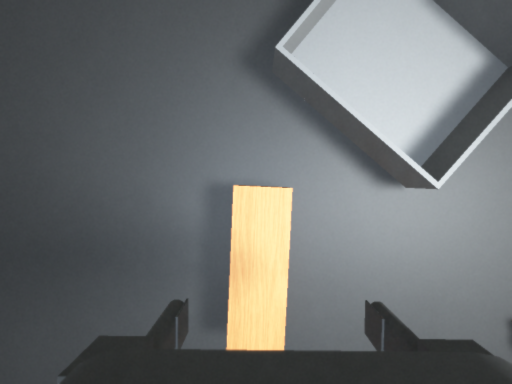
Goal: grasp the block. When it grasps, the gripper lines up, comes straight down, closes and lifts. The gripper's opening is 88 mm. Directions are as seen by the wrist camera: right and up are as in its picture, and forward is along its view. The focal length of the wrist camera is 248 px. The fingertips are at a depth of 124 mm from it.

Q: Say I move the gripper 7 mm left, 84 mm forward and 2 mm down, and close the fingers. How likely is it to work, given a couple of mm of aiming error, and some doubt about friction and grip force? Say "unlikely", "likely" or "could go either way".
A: could go either way

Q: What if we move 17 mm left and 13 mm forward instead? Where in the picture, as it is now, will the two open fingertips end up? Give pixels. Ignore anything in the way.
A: (164, 303) and (323, 304)

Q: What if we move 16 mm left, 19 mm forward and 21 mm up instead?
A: (169, 261) and (322, 262)
